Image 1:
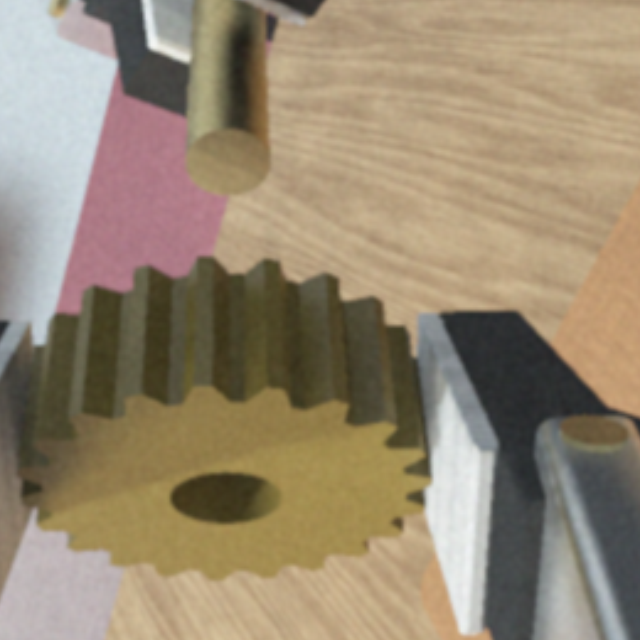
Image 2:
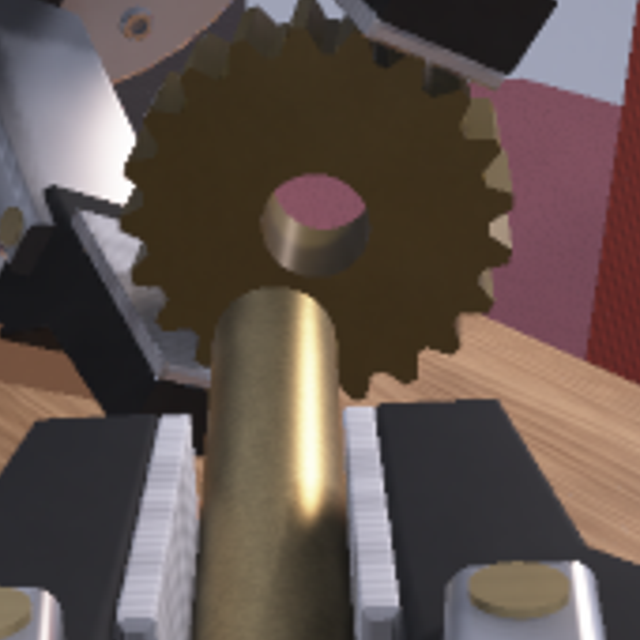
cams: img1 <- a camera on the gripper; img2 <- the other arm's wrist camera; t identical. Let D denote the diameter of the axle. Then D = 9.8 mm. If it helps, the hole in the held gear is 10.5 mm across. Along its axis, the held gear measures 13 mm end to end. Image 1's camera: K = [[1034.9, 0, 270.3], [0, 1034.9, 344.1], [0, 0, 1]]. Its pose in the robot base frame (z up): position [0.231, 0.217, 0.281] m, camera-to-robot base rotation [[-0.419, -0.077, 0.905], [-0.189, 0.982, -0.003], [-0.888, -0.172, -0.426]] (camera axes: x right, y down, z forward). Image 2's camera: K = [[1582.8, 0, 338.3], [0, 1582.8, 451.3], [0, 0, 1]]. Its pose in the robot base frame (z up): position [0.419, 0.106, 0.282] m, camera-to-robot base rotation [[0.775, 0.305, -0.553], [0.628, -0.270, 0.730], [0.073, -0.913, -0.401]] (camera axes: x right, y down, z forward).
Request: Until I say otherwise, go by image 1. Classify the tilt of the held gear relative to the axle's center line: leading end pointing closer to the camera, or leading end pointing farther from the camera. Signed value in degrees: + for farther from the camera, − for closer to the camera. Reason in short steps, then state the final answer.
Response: If it were straight, the held gear would be seen about 51° from end-on
It's seen about 56° from end-on
Its rear end leans 56 - 51 = 5° farther from the camera, so its leading end points closer to the camera
=> -5
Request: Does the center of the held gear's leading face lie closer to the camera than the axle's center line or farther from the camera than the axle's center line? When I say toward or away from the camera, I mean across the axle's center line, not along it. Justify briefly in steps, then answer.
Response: Image 1: leading end at (226, 379), axle at (228, 163)
Image 2: leading end at (315, 226), axle at (274, 342)
Let g be the gap along the axis, d the offset away from image 1's camera, and s the offset to the right in image 1
s ≈ 0.0 mm
In image 1 it looks 21.3 mm out along the axis: 0.64 g + 0.77 d = 21.3
In image 2 it looks 11.2 mm out along the axis: 0.46 g - 0.4 d - 0.79 s = 11.2
Solving: g = 28.1 mm, d = 4.3 mm
=> farther
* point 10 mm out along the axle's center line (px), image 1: (227, 223)
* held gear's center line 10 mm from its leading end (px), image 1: (226, 467)
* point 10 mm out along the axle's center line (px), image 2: (275, 289)
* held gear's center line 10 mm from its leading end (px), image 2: (321, 192)
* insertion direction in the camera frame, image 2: [0.03, 0.52, -0.86]
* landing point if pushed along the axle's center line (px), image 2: (322, 364)
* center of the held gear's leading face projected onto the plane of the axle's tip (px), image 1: (227, 192)
